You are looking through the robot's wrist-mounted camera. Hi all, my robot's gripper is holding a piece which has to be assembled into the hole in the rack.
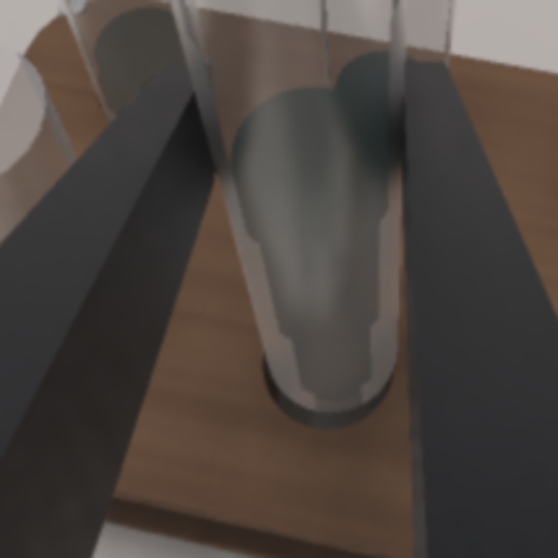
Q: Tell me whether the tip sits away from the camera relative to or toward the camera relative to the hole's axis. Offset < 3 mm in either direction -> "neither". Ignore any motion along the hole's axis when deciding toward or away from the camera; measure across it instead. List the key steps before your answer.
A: Tip at (332, 348), hole at (328, 361)
Gap along the axis ≈ 2.6 mm
Pushed straight in, it lands at (332, 353)
Its miss has a component of 7.8 px away from the camera
Scale that way ≈ 6.25 px/mm
Offset = 7.8 / 6.25 = 1.2 mm
So: neither
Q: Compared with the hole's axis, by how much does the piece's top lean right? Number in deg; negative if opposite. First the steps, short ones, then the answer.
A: Tip at (332, 348)
50 mm back along its center line: (316, 213)
If it were straight, that would be at (323, 217)
The difference has a component of 6.9 px left
At about 8.25 px/mm, that's 6.9 / 8.25 = 0.8 mm
Its top leans asin(0.8 / 50) = 1° that way, so its tip points right
So: -1
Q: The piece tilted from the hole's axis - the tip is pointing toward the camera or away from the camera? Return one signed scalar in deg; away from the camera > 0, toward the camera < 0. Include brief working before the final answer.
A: Tip at (332, 348)
50 mm back along its center line: (316, 213)
If it were straight, that would be at (323, 217)
The difference has a component of 5.1 px away from the camera
At about 7.62 px/mm, that's 5.1 / 7.62 = 0.7 mm
Its top leans asin(0.7 / 50) = 1° that way, so its tip points toward the camera
So: -1
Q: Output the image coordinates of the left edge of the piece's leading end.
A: (273, 353)
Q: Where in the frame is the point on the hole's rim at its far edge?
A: (324, 297)
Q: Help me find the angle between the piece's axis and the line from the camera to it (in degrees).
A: 19°
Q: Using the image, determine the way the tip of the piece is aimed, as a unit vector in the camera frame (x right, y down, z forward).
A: [0.00, 0.57, 0.82]
